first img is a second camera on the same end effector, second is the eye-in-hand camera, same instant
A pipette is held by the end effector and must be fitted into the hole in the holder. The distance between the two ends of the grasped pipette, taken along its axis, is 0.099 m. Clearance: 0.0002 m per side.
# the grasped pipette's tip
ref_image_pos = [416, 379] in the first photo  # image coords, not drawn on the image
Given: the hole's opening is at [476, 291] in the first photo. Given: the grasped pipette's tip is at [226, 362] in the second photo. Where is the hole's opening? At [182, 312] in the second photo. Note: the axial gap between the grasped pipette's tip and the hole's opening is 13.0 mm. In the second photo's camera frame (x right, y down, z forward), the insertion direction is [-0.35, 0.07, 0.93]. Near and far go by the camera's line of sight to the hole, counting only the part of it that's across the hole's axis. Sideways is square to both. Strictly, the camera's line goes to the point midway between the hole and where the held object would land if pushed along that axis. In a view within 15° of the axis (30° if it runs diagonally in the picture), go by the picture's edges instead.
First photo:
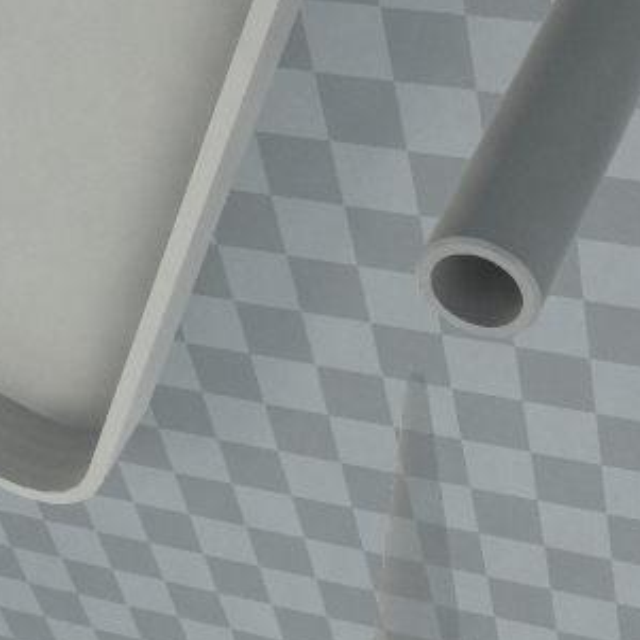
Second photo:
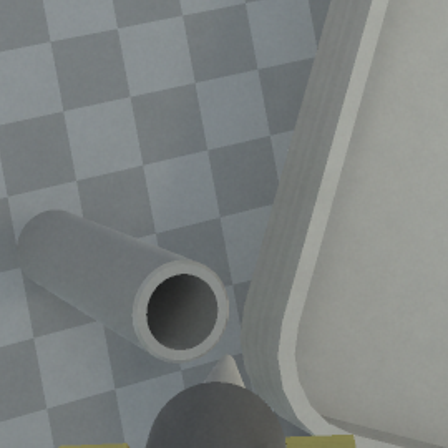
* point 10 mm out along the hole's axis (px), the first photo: [433, 378]
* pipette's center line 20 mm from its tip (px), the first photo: [417, 592]
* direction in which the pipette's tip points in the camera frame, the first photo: [0.01, -0.82, 0.58]
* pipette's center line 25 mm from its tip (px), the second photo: [219, 427]
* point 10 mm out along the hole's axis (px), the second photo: [213, 327]
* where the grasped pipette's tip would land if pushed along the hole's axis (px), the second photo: [185, 339]
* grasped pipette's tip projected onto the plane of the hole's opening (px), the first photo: [474, 264]
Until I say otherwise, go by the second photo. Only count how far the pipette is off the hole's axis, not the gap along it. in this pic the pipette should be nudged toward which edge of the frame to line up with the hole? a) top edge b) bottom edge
a
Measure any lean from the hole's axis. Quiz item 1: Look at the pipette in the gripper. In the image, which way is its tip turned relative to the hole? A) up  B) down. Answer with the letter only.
A
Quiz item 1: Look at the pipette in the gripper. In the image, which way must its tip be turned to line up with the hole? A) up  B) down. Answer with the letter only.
B
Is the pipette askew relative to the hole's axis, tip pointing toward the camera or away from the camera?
away
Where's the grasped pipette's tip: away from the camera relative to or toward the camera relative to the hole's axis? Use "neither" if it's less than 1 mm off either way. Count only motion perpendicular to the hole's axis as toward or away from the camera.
away
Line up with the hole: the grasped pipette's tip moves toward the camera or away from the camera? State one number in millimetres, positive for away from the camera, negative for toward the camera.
-2
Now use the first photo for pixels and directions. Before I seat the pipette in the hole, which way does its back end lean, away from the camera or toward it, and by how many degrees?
Toward the camera, by 7 degrees.
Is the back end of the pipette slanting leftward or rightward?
It slants rightward.
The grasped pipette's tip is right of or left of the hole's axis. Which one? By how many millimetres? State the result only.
left, 1 mm
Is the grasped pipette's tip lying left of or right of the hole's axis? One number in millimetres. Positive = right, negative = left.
-1
